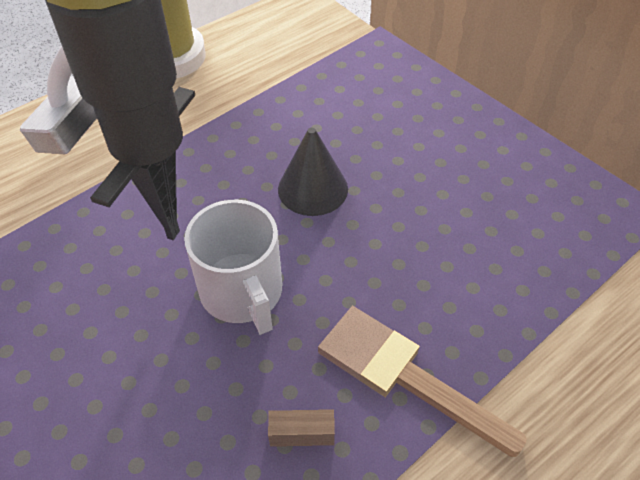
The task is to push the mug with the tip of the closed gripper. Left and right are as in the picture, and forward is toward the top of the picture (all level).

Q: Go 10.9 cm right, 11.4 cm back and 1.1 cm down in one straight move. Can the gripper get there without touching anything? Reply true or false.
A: false
